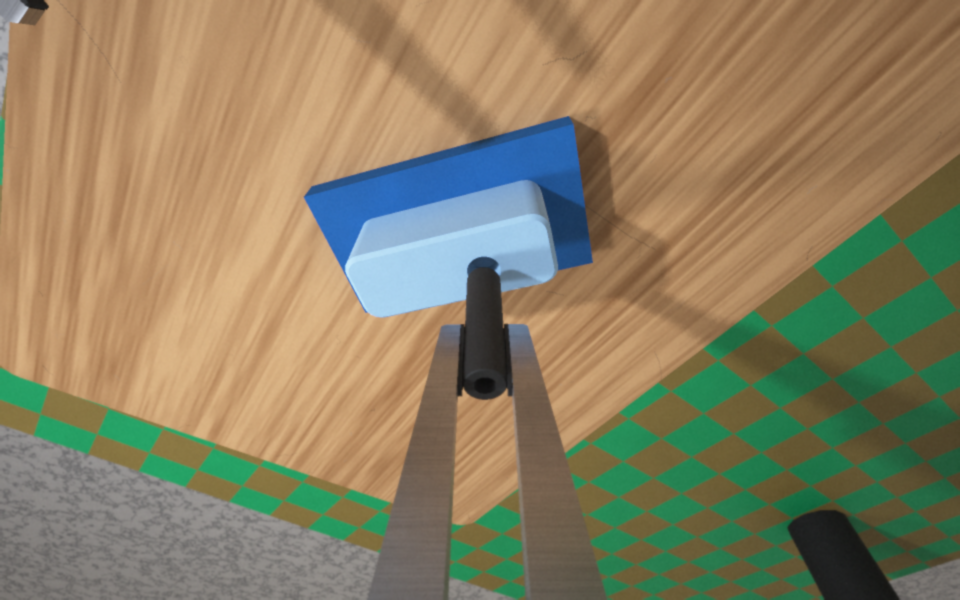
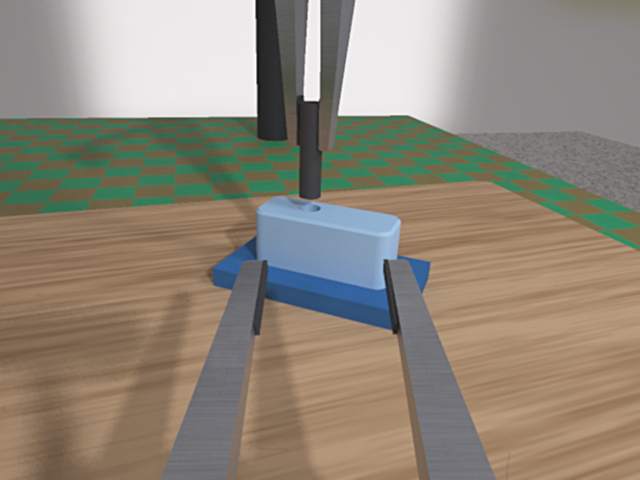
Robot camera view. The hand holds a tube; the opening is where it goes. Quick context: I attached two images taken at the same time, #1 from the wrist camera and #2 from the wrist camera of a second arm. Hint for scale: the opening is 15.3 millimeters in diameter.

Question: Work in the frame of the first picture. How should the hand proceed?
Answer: It's lined up and straight, so push it straight in.

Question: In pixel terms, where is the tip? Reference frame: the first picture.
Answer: x=483, y=281

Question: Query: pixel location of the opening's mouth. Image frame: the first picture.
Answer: x=483, y=271

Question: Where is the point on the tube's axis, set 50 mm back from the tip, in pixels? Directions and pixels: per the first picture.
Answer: x=484, y=362

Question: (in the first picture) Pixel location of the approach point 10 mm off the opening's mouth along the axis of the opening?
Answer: x=484, y=283

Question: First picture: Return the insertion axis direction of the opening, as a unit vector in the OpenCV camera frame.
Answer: [0.00, -0.60, 0.80]

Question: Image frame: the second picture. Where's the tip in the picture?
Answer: x=309, y=196

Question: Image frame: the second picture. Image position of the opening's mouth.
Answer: x=309, y=207

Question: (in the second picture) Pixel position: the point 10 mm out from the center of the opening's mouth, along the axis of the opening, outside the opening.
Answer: x=309, y=193

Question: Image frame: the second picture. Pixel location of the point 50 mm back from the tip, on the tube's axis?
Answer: x=311, y=120

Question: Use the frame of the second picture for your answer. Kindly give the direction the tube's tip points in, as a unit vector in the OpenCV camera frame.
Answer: [-0.03, 0.91, 0.41]

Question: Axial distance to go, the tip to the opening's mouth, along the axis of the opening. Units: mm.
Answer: 8.5 mm

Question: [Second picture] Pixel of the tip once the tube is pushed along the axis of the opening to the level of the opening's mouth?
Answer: x=309, y=208

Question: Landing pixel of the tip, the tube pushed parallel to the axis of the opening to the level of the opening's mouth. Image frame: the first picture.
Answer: x=483, y=270
